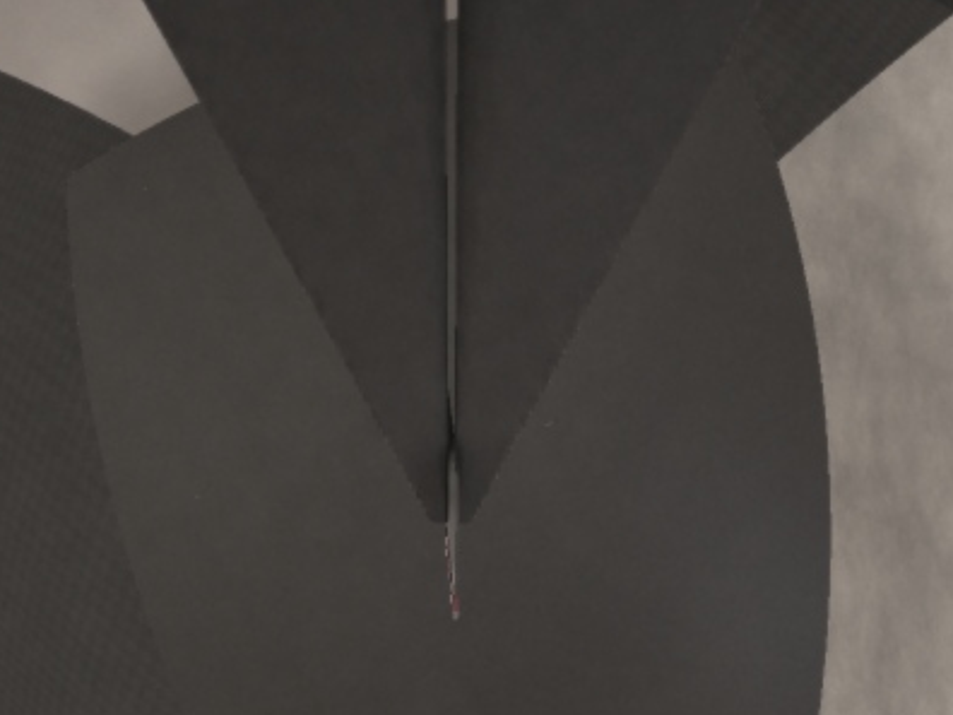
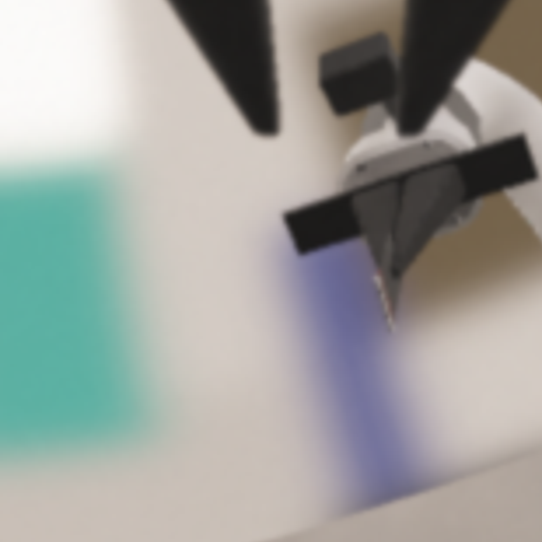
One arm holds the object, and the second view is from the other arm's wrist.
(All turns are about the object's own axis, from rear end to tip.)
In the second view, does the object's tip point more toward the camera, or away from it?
toward
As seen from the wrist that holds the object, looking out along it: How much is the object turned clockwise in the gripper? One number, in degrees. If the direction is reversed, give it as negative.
-5
